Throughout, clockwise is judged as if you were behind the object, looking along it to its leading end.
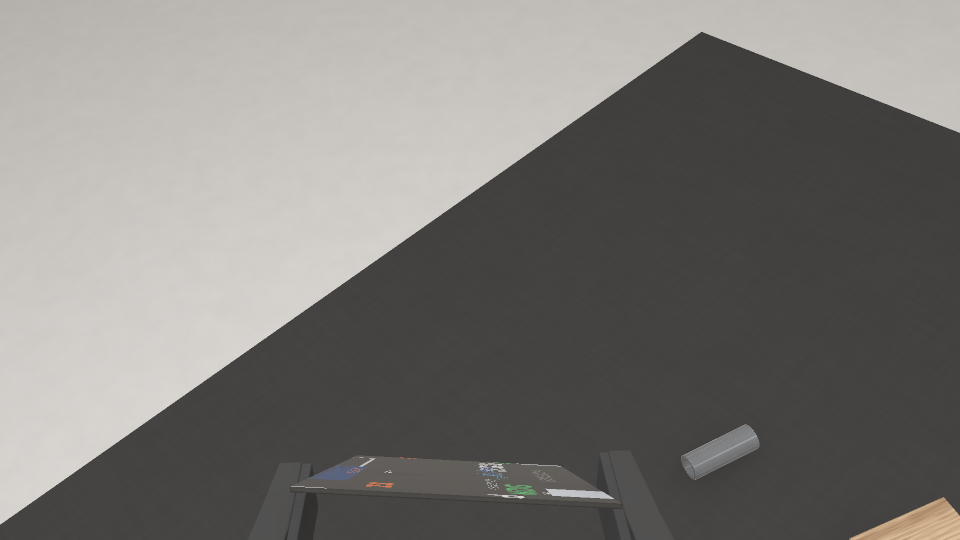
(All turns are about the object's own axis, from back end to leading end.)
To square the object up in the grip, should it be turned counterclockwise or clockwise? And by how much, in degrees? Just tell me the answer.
counterclockwise, 5 deg
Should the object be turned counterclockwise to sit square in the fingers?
yes
